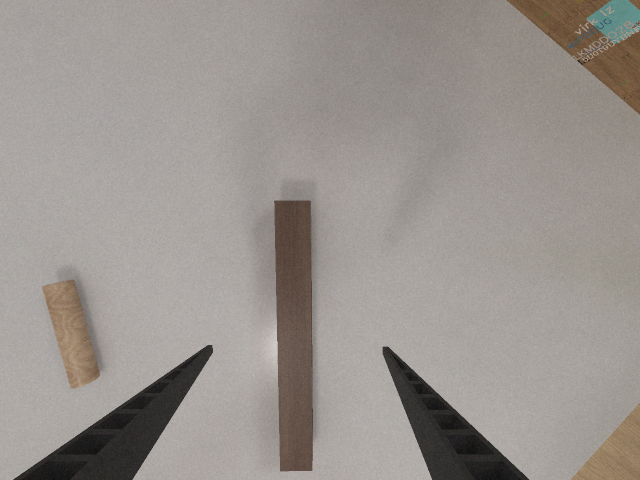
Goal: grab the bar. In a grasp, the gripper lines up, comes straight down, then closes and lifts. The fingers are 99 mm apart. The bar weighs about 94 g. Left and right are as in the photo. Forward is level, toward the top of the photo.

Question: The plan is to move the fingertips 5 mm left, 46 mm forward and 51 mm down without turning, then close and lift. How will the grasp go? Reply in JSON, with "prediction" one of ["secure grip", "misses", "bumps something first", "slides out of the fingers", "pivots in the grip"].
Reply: {"prediction": "misses"}

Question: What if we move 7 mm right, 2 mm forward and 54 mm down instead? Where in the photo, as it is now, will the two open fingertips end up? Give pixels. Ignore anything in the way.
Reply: (249, 310) and (374, 311)

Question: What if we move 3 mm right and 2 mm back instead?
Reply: (218, 352) and (388, 353)

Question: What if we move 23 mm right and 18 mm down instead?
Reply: (259, 334) and (410, 335)

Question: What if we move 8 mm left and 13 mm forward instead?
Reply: (197, 327) and (369, 329)

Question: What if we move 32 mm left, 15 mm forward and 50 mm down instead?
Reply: (195, 297) and (324, 298)

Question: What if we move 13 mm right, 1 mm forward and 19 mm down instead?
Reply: (243, 331) and (394, 332)

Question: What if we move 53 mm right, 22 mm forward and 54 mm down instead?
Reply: (307, 286) and (433, 287)

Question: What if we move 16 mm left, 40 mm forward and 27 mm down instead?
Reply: (201, 271) and (349, 272)
